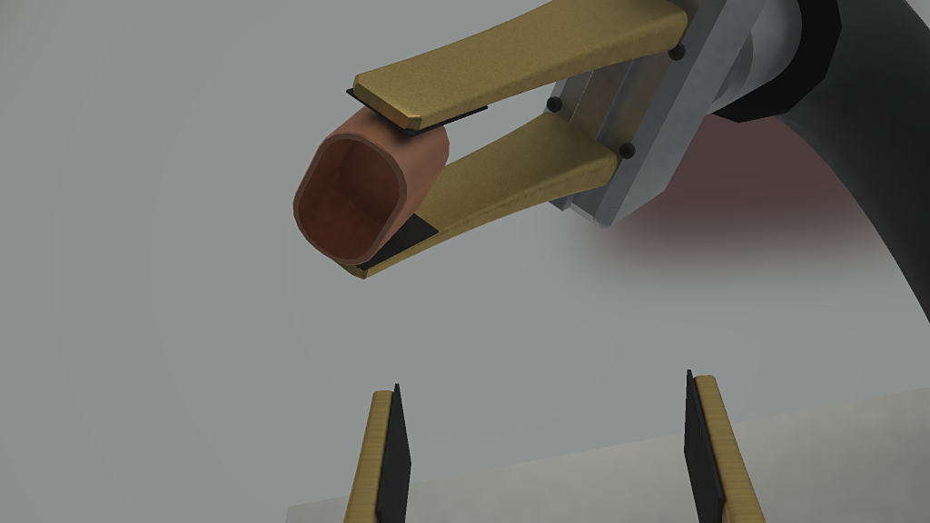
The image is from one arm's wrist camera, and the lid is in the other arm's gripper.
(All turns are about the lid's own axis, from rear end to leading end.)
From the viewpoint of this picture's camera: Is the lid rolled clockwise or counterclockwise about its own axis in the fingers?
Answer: clockwise
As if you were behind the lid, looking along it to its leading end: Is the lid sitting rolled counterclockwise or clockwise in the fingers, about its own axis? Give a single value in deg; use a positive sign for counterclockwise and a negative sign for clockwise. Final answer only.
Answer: +11
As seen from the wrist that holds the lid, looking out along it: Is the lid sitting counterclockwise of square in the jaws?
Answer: yes
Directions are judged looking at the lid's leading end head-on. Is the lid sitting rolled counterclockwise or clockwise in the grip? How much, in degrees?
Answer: clockwise, 11°
